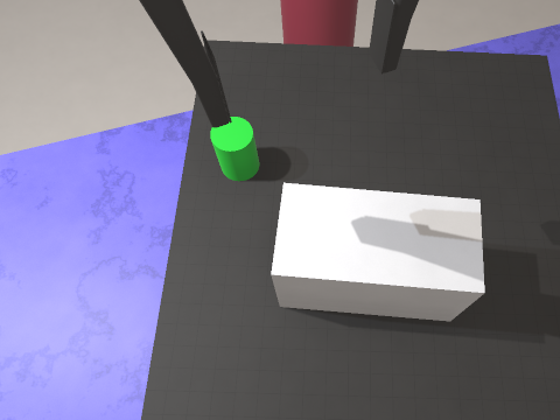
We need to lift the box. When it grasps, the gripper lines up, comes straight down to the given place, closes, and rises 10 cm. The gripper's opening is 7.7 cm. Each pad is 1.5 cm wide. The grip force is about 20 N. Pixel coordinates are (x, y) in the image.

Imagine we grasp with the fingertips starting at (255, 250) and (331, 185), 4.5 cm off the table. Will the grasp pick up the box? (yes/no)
no
